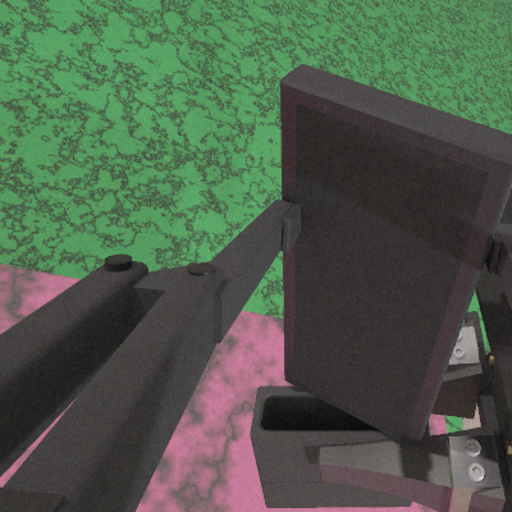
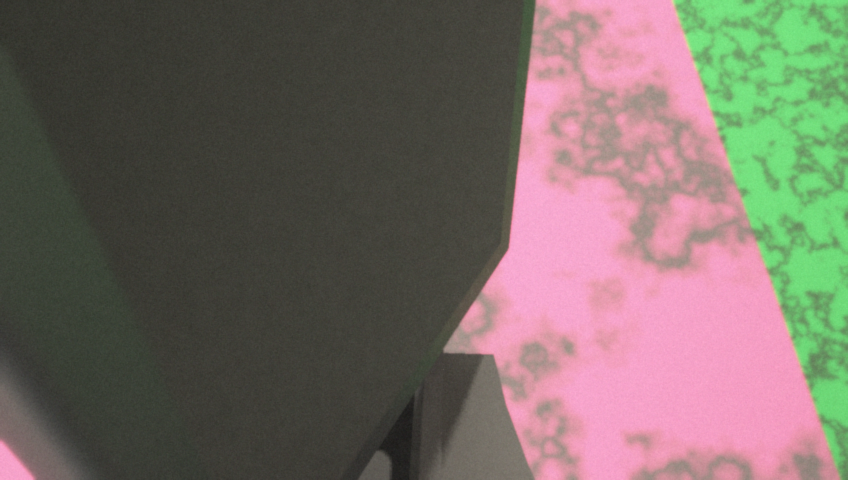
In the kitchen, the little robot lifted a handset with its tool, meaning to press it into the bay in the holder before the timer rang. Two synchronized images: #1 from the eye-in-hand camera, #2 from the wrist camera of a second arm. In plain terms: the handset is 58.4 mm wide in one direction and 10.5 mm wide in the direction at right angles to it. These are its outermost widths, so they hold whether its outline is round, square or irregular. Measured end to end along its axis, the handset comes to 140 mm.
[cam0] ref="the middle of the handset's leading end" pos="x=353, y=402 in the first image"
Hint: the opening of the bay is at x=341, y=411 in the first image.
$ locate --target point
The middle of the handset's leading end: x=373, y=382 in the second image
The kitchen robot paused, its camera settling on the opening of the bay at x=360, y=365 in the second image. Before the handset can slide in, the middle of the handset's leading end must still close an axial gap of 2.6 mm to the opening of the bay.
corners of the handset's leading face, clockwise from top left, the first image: x=297, y=362, x=423, y=426, x=415, y=447, x=286, y=379
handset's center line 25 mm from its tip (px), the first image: x=358, y=369
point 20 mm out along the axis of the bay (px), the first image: x=342, y=385
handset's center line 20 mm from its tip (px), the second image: x=359, y=253
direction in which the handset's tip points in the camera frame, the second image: [0.01, 0.76, 0.65]
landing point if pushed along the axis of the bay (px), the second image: x=374, y=396
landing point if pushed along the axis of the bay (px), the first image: x=353, y=405

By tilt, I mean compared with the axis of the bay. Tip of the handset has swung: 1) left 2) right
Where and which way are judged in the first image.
1

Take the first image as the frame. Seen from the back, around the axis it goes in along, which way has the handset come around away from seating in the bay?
Clockwise

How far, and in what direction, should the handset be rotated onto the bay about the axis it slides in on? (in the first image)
26 degrees counterclockwise

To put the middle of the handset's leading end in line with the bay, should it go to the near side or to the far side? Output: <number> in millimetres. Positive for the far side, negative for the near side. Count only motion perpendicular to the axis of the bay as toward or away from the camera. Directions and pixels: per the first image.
-2

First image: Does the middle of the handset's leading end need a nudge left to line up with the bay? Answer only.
yes

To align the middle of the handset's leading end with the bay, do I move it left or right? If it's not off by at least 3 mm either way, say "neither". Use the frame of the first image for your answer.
left

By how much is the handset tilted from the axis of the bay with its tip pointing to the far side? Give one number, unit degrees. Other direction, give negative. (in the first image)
0

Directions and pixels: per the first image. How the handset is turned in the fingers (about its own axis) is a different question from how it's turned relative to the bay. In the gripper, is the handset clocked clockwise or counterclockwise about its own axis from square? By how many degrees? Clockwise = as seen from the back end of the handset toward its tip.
clockwise, 20°

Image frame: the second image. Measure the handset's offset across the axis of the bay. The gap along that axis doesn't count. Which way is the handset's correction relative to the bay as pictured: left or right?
Left

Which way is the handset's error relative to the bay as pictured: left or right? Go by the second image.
Right

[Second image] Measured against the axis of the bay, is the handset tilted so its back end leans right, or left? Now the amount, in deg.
left, 1°
